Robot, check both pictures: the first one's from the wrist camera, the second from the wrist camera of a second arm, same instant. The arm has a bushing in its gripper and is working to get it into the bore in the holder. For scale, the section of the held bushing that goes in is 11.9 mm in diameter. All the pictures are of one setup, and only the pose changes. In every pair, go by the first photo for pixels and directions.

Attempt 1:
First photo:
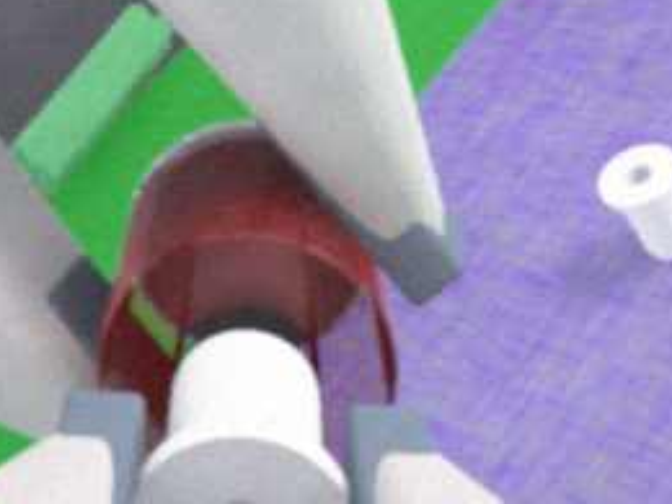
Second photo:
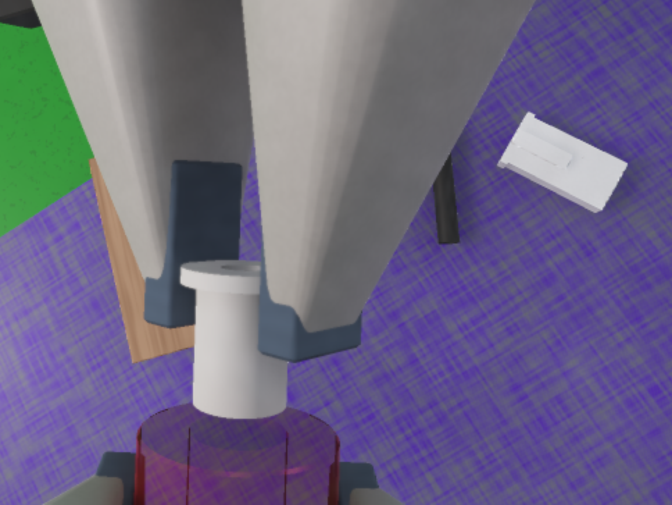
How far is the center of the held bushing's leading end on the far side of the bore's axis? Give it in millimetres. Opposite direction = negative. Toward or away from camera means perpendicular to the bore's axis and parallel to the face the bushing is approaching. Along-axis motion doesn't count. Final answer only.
0
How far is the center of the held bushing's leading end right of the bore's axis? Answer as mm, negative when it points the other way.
0
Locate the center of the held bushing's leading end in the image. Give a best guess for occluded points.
(245, 398)
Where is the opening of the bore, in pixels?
(246, 374)

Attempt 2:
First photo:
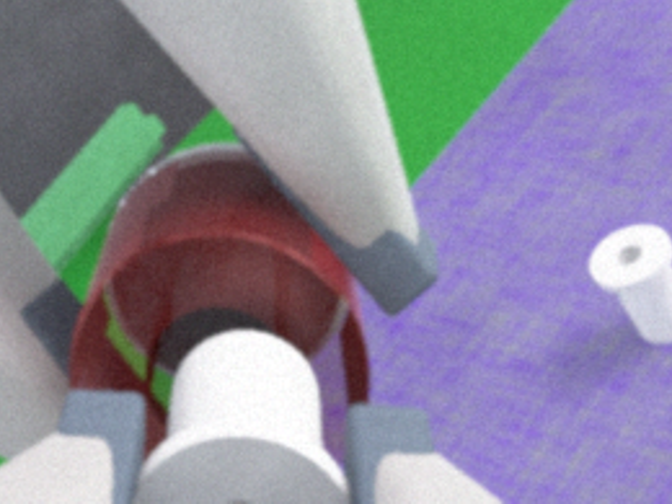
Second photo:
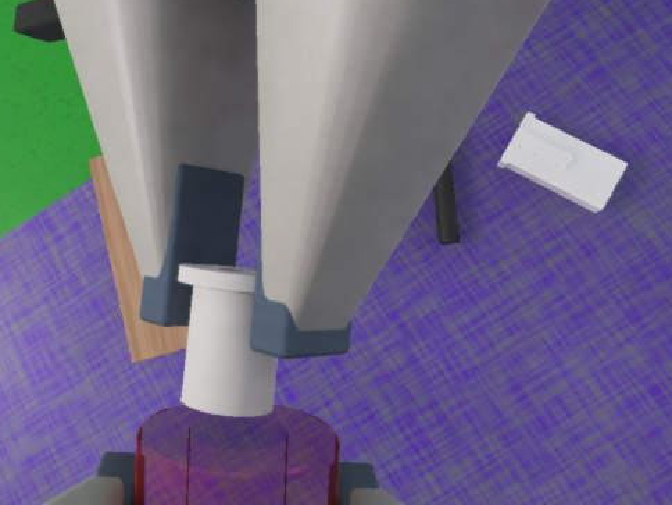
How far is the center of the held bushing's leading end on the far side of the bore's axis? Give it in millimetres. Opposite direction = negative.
0
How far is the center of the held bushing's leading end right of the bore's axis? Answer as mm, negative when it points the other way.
2
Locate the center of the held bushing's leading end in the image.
(245, 398)
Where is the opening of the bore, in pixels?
(218, 379)
